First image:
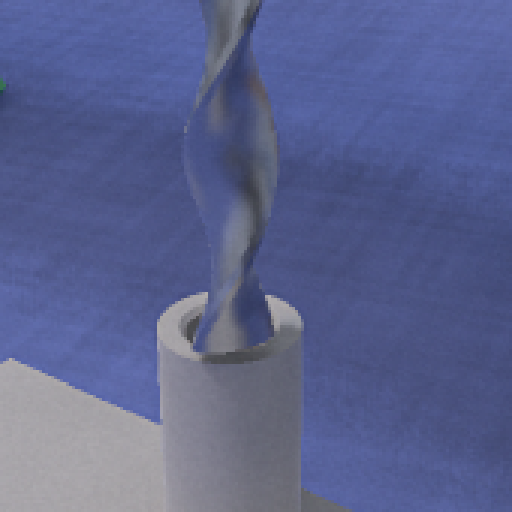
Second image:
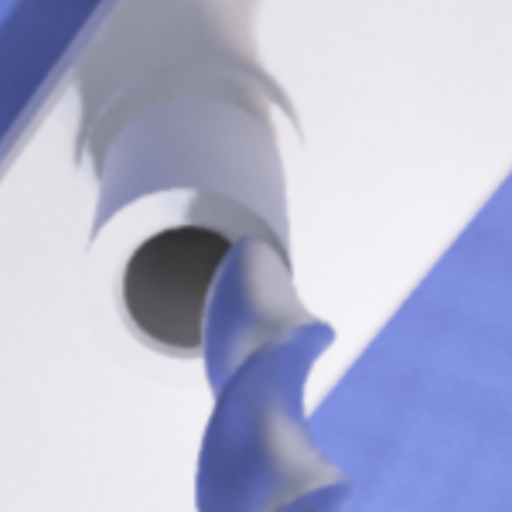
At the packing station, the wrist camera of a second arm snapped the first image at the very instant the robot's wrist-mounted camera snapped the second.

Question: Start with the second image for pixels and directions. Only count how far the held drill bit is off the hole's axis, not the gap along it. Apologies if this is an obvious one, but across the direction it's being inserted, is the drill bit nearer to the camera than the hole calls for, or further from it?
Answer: nearer
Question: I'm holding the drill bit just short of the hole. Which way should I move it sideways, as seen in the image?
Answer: Left.
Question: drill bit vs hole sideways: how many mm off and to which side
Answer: 5.7 mm, right
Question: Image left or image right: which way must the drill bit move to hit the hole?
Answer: Image left
